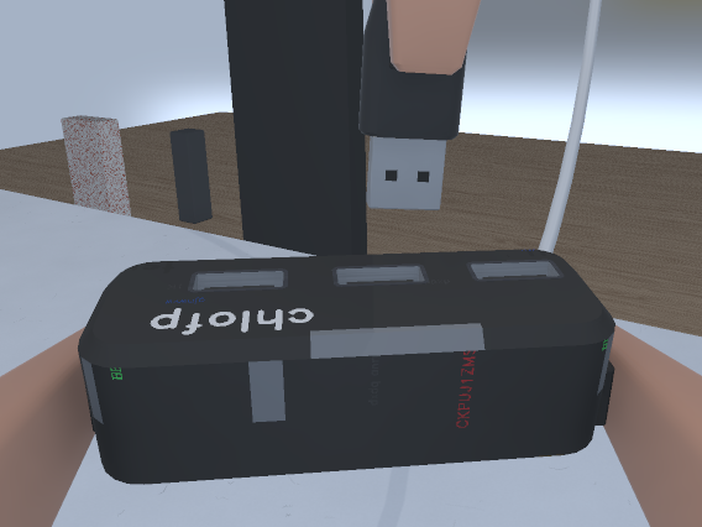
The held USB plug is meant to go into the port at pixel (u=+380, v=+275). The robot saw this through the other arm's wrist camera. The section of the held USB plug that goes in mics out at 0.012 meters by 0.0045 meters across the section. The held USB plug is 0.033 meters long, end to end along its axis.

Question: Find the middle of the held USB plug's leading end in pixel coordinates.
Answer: (402, 206)

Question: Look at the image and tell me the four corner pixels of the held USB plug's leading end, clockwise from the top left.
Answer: (365, 201), (434, 203), (440, 210), (368, 208)

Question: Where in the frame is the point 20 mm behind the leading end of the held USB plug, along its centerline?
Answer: (412, 84)

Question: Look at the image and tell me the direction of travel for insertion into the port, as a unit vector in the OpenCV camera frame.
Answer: [-0.02, 0.90, 0.44]

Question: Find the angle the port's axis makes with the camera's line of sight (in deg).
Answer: 62°

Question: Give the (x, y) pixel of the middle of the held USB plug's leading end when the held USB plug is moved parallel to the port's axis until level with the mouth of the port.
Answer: (402, 218)

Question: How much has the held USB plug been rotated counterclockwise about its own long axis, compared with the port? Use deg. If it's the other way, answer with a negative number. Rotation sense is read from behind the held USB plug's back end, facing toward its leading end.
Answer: 0

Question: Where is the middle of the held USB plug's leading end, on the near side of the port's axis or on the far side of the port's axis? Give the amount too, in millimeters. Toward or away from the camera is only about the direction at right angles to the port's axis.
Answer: Far side, 20 mm

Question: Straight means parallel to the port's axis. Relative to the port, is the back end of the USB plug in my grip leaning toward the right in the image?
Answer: Yes

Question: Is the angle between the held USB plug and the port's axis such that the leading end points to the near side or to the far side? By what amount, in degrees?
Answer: Near side, 7°

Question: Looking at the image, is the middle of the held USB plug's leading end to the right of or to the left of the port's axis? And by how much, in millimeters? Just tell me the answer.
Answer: Right, 3 mm

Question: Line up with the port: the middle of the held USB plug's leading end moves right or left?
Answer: Left
